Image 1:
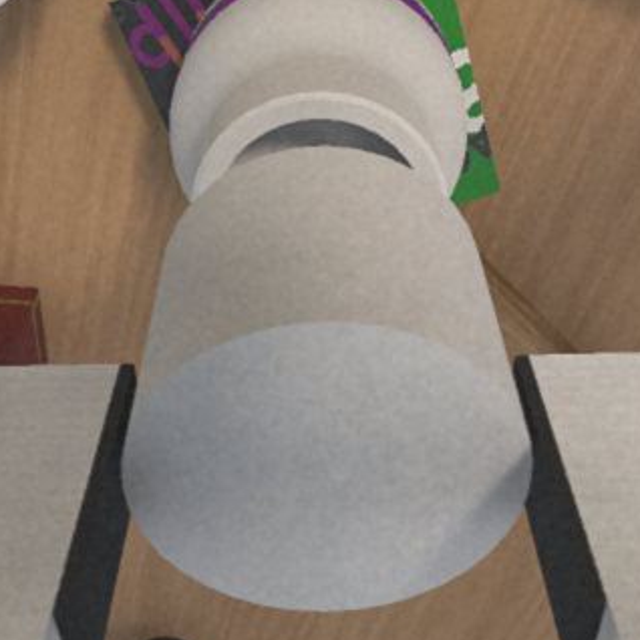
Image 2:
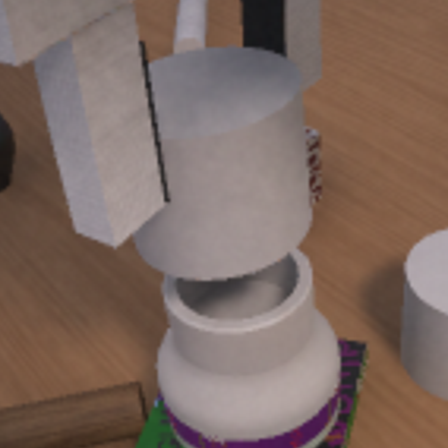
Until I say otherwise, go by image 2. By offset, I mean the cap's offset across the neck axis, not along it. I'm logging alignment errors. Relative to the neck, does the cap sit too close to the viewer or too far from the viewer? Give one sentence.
It sits too far from the viewer.

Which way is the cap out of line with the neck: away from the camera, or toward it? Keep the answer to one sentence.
It is out of line away from the camera.

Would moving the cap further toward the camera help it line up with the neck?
Yes

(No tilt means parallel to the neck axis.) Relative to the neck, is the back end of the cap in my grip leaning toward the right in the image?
No

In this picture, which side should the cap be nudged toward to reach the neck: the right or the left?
It should be nudged toward the right.
